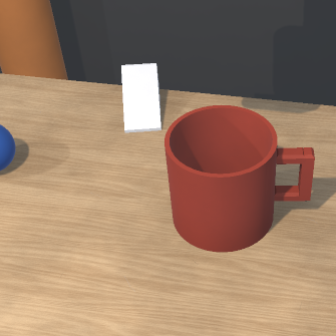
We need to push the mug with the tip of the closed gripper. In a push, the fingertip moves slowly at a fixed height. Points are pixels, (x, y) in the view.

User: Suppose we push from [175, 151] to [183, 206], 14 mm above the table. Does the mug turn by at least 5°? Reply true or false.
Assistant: true
